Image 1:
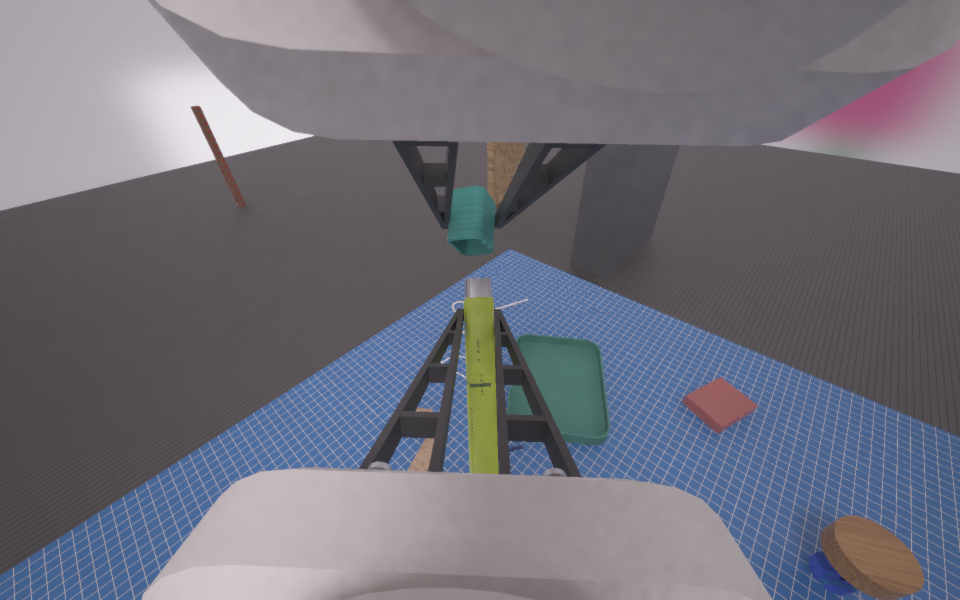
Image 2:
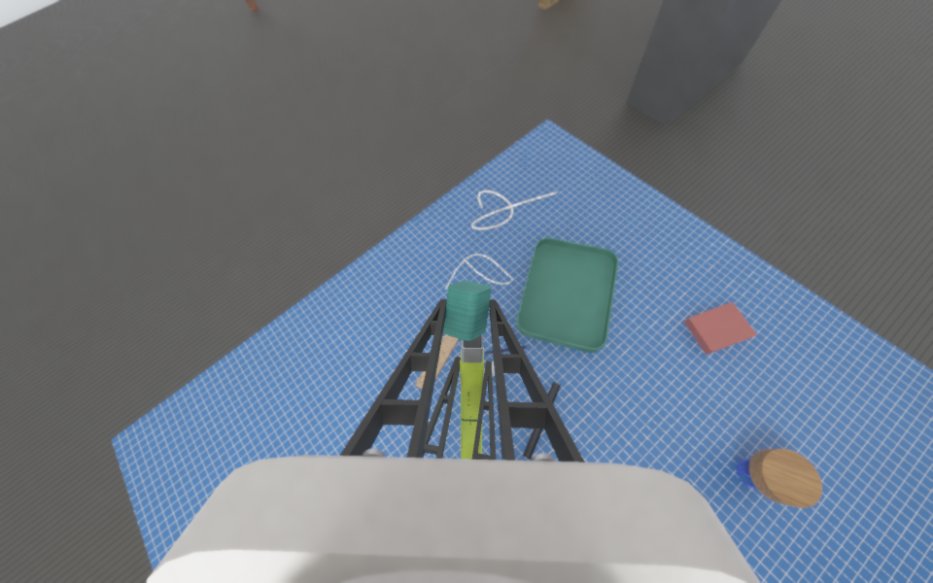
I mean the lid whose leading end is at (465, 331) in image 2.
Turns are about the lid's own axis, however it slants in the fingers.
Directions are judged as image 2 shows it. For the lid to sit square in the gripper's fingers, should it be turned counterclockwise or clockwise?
Counterclockwise
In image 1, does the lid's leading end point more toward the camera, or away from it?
Toward
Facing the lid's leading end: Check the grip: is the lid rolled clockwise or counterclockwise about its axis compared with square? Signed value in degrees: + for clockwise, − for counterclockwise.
-27
